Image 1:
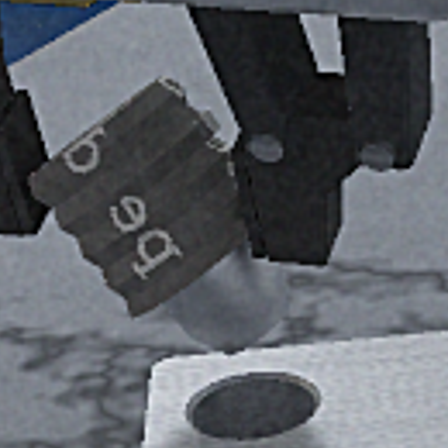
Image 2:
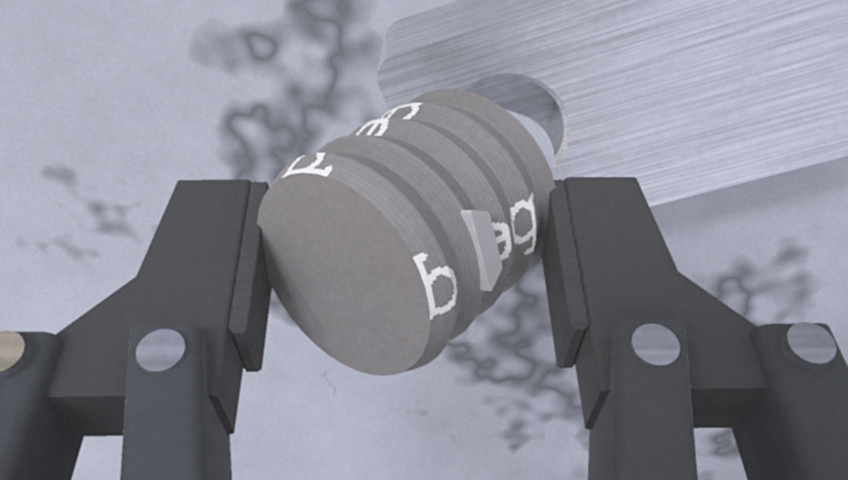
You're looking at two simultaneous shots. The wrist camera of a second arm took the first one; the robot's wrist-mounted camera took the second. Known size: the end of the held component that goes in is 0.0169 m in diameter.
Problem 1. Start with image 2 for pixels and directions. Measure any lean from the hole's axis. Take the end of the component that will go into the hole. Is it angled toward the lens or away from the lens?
Away from the lens
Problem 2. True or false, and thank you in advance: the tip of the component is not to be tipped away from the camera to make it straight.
True
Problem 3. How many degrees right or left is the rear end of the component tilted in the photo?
34° left.
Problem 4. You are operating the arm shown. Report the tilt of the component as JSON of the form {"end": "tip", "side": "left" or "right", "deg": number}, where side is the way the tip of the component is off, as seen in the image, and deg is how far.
{"end": "tip", "side": "right", "deg": 34}
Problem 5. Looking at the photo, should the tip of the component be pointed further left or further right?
It should be pointed further left.
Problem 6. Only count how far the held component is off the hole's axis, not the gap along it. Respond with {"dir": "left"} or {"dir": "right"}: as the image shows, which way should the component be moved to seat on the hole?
{"dir": "left"}
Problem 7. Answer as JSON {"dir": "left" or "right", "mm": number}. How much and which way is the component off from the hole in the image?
{"dir": "right", "mm": 1.6}
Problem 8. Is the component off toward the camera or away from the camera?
toward the camera
